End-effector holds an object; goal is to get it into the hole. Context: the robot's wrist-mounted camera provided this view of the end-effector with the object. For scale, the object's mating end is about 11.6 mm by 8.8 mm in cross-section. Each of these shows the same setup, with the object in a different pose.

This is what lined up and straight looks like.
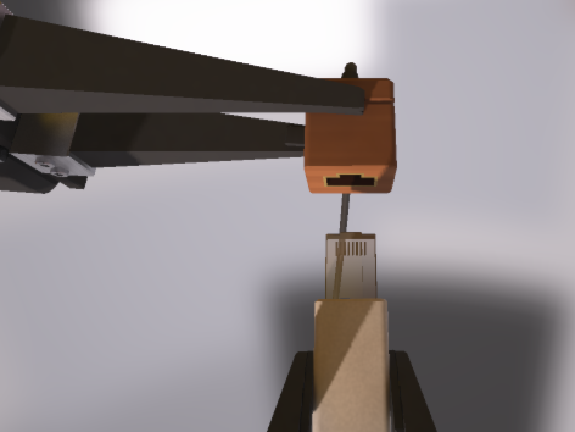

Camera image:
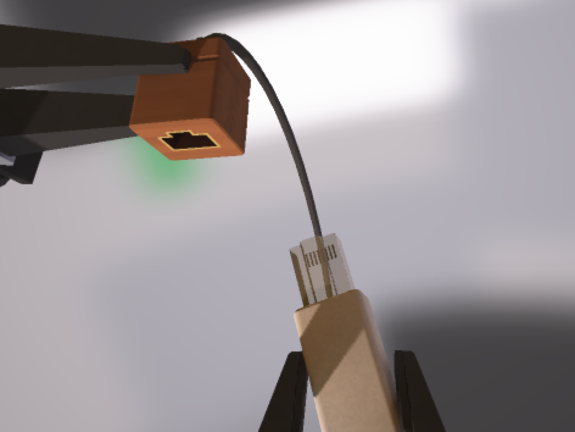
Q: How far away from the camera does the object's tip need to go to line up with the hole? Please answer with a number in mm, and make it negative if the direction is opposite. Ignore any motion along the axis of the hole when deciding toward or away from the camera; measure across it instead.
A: -1
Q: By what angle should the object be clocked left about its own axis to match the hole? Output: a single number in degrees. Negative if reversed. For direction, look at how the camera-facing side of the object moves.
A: -1
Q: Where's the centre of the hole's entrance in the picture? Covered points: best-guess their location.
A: (189, 142)
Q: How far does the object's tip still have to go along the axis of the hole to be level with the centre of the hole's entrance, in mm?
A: 24 mm

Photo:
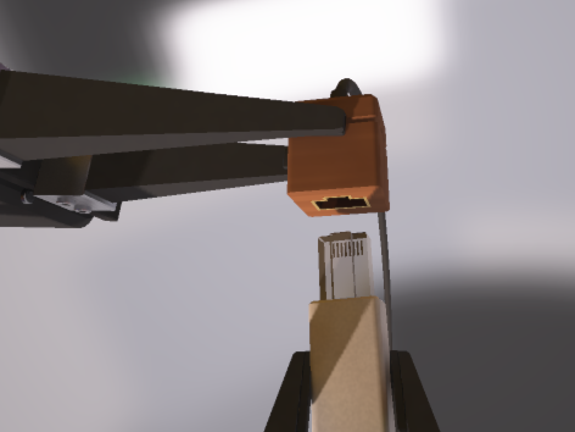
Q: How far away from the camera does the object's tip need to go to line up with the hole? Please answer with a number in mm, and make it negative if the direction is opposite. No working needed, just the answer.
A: -3
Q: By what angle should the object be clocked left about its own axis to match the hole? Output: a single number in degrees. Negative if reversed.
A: -1
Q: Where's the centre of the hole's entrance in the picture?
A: (341, 203)
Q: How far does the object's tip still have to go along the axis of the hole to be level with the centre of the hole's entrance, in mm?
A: 8 mm

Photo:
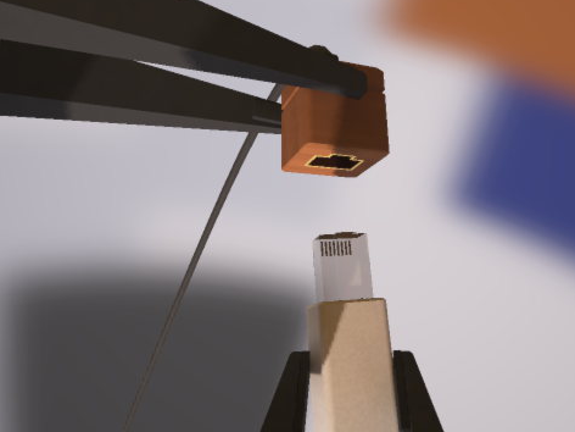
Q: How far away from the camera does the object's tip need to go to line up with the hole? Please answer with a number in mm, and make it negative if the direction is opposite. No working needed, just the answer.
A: +1
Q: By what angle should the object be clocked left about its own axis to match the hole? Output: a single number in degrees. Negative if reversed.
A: -6
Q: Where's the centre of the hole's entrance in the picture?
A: (334, 162)
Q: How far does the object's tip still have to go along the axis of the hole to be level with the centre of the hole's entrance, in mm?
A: 19 mm

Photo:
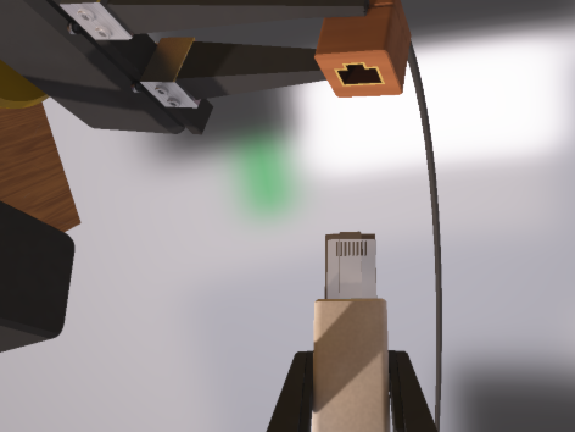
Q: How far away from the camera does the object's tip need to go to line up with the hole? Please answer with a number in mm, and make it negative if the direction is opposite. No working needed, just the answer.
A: +6
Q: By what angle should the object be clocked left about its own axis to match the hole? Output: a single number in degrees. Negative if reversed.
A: +16
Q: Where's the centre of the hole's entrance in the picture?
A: (359, 76)
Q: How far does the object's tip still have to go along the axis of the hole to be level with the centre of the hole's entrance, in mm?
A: 50 mm

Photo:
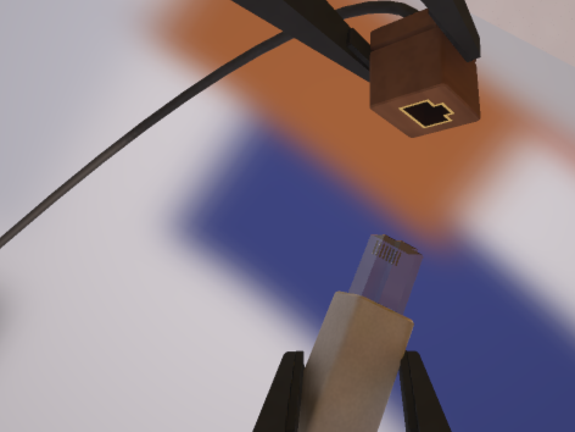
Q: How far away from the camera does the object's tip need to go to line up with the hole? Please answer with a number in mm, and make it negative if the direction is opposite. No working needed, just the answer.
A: -5
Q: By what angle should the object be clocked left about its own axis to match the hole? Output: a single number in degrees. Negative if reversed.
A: -25
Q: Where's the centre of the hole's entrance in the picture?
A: (425, 114)
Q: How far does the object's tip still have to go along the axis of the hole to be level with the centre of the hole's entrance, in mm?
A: 32 mm
